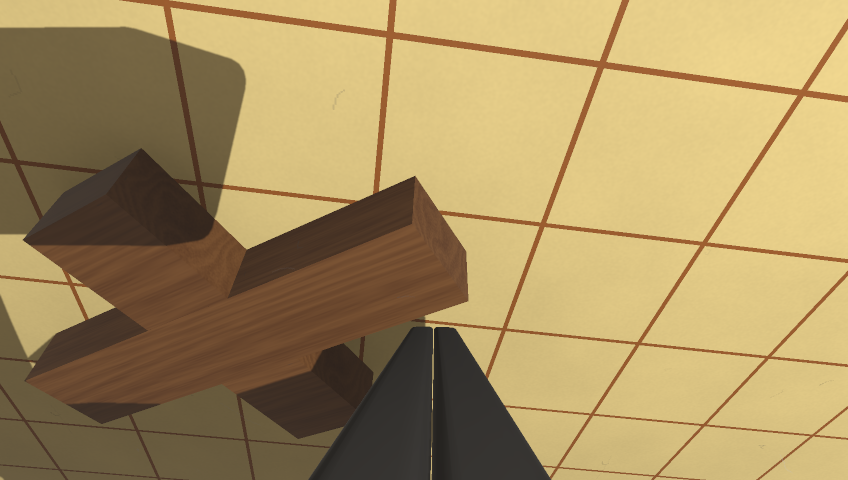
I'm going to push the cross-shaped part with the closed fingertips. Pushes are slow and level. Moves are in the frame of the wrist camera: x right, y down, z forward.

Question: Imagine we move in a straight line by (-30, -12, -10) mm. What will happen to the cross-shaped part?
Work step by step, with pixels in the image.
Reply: The push goes from (433, 336) to (287, 286).
In the image, it goes mostly left.
The center of mass is at (233, 319). Projected to the push's height, it's at (231, 325).
The push's line passes above the center of mass.
Pushing left, above the center of mass, turns it counterclockwise.
Answer: It slides, and turns counterclockwise by about 25° (seen from above).

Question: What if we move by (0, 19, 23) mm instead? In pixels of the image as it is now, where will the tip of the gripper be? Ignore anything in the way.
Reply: (431, 391)
